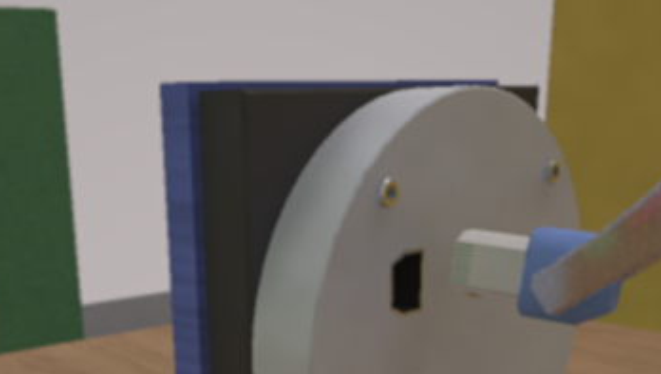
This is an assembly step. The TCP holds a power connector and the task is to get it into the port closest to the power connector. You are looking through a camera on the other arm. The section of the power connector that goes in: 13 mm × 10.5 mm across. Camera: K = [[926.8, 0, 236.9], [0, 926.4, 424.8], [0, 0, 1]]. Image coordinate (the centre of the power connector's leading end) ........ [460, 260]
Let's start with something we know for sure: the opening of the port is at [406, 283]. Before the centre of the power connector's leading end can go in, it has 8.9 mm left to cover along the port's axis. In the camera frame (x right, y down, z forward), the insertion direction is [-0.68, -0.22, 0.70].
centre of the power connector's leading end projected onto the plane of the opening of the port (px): [427, 256]

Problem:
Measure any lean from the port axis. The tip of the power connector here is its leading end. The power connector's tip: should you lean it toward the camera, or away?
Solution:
away

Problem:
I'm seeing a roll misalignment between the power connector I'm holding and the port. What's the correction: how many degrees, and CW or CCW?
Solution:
6° CCW

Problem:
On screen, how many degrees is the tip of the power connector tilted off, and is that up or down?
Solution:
2°, up

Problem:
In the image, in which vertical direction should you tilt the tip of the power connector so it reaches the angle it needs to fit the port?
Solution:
Down

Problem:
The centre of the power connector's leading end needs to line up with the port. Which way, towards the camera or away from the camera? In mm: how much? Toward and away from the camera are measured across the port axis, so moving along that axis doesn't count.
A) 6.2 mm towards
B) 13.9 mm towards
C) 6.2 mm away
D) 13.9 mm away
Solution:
A
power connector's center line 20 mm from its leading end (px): [551, 274]
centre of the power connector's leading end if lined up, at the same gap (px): [439, 288]
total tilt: 15°
